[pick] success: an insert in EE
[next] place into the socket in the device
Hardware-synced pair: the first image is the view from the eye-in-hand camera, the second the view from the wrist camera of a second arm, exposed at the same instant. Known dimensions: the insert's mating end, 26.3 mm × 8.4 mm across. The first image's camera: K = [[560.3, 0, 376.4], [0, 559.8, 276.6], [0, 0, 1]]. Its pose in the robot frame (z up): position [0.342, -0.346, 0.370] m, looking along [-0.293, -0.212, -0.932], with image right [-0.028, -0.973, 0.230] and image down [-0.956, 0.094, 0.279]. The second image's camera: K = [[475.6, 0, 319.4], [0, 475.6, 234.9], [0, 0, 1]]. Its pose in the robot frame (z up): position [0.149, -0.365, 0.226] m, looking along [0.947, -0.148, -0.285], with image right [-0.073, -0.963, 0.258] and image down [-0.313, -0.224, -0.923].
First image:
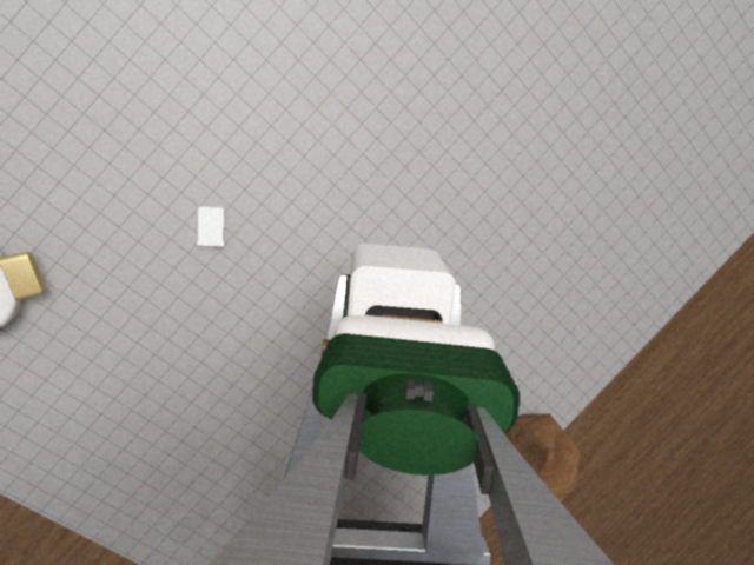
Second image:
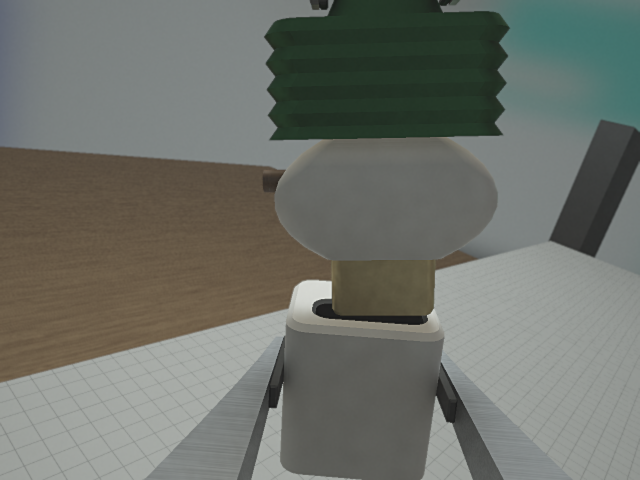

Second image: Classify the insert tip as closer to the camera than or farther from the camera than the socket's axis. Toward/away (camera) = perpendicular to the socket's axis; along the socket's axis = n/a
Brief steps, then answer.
The second image: tip at (382, 309), socket at (369, 311)
The first image: tip at (411, 328), socket at (403, 322)
Let g be the gap along the axis, d the offset away from the second image's camera, and s the offset to the right in the second image
s ≈ 3.3 mm
In the second image it looks 0.7 mm out along the axis: 0.91 g + 0.42 d - 0.01 s = 0.7
In the first image it looks 2.7 mm out along the axis: 0.35 g - 0.86 d + 0.38 s = 2.7
Solving: g = 1.3 mm, d = -1.1 mm
So: Closer

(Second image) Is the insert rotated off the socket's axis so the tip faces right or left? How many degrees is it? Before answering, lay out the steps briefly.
Tip at (382, 309)
50 mm back along its center line: (383, 113)
If it were straight, that would be at (402, 113)
The difference has a component of 19.2 px left
At about 4.26 px/mm, that's 19.2 / 4.26 = 4.5 mm
Its tail end leans asin(4.5 / 50) = 5° that way, so its tip points right
So: Right, 5°

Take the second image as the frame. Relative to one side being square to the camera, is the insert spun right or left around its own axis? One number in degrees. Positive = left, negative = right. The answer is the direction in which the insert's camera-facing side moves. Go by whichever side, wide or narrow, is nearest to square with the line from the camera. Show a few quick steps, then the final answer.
Across its tip, its midline runs from (334, 309) to (430, 309)
Square to the camera, that would run from (334, 308) to (430, 311)
So it's rolled about 5° right
So: -5

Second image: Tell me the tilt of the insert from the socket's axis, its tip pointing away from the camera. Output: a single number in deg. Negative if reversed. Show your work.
If it were straight, the insert would be seen about 66° from end-on
It's seen about 69° from end-on
Its tail end leans 69 - 66 = 3° farther from the camera, so its tip points closer to the camera
So: -3

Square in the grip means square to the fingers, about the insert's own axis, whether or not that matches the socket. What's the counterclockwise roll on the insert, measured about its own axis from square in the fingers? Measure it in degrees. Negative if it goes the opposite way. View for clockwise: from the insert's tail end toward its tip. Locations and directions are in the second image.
0
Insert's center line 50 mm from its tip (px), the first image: (413, 374)
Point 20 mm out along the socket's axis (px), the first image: (407, 341)
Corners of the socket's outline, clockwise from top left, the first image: (367, 306), (441, 312), (438, 338), (365, 332)
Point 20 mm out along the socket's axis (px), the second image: (376, 239)
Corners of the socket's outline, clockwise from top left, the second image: (317, 299), (419, 306), (426, 324), (314, 315)
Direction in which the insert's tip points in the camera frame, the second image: [0.02, 0.98, 0.21]
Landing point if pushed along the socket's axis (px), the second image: (381, 314)
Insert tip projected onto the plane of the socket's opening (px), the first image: (411, 326)
